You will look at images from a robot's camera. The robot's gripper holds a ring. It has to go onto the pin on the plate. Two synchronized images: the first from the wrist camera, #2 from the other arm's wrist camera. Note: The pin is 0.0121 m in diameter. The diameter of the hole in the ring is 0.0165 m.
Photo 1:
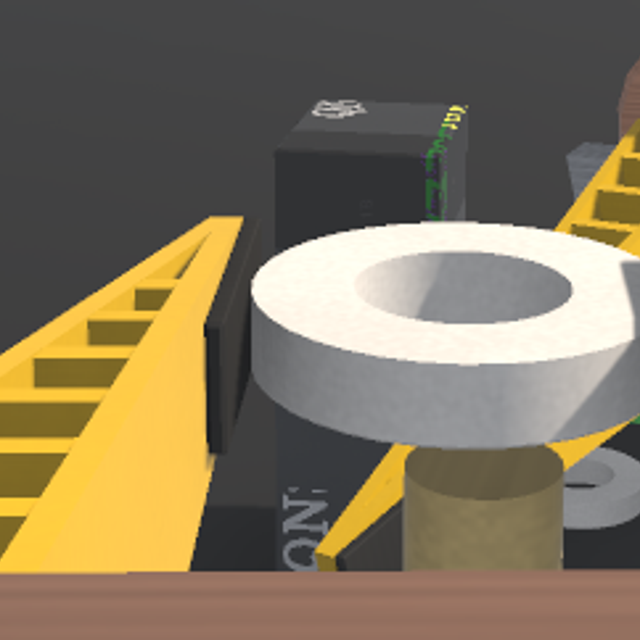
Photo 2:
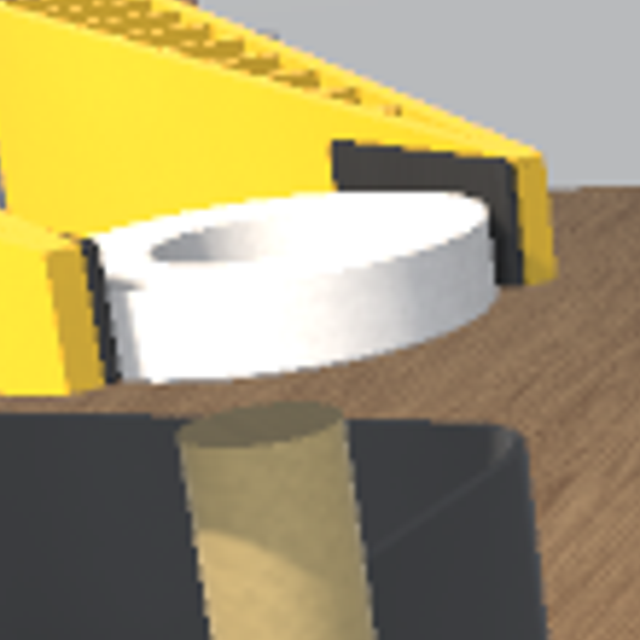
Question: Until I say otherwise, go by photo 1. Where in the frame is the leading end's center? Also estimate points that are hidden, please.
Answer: (461, 363)

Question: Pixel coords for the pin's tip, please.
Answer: (484, 464)

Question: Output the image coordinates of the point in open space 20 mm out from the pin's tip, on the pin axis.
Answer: (487, 209)

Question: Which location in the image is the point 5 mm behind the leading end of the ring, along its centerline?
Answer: (462, 300)

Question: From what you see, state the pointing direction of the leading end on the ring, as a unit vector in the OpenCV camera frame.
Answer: [-0.02, 0.99, 0.15]

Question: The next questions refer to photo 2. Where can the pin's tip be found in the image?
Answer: (260, 424)

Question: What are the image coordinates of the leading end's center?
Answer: (278, 322)

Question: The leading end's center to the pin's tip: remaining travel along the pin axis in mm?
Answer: 7.4 mm

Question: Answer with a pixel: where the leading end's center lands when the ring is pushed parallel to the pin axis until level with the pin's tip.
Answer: (293, 421)

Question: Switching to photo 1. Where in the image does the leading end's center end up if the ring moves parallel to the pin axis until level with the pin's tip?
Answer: (460, 455)

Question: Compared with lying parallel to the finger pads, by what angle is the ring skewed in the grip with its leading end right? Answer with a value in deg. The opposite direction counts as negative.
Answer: -2

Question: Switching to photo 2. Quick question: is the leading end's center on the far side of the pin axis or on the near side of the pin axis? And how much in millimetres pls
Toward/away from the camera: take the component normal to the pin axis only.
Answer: 0.6 mm to the near side

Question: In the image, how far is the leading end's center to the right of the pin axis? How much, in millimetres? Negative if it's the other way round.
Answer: 2.3

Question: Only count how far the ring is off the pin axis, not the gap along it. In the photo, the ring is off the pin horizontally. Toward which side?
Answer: The right side
